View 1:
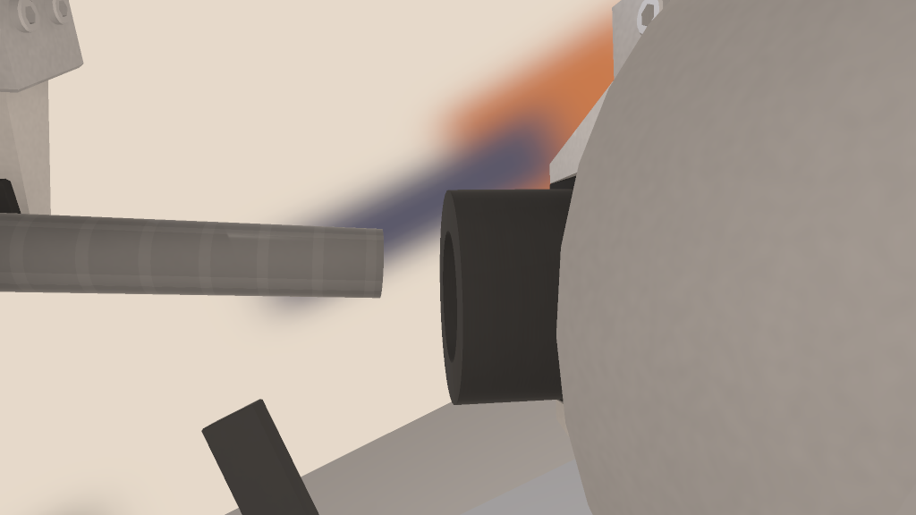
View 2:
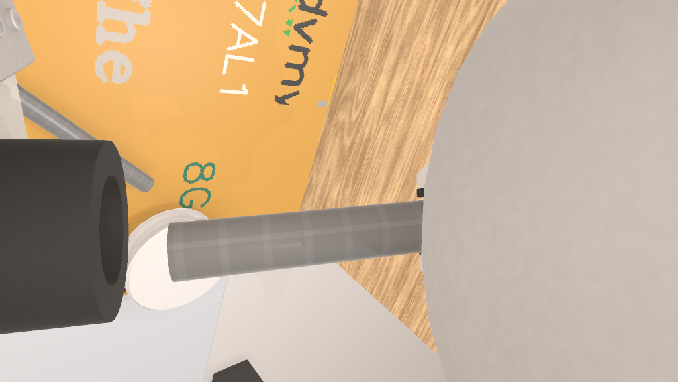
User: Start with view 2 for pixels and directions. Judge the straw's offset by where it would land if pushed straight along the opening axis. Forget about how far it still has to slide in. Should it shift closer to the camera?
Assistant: No

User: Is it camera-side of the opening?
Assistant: Yes.

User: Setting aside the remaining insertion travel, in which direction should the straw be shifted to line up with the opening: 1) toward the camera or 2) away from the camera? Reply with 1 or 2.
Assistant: 2

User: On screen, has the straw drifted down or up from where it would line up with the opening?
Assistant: Down

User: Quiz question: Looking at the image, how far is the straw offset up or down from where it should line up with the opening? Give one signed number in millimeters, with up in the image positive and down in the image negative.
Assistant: -4.4 mm

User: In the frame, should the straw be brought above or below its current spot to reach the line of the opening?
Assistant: Above

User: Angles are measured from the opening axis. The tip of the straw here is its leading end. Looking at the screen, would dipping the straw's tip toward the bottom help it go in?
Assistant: No

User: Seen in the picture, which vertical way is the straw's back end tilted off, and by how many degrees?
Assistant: Up, 3°

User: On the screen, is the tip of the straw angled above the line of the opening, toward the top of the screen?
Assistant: No

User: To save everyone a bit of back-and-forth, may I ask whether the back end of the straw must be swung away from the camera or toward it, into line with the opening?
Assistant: Away

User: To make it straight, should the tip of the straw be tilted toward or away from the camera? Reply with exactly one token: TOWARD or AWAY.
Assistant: TOWARD

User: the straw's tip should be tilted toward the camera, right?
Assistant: yes
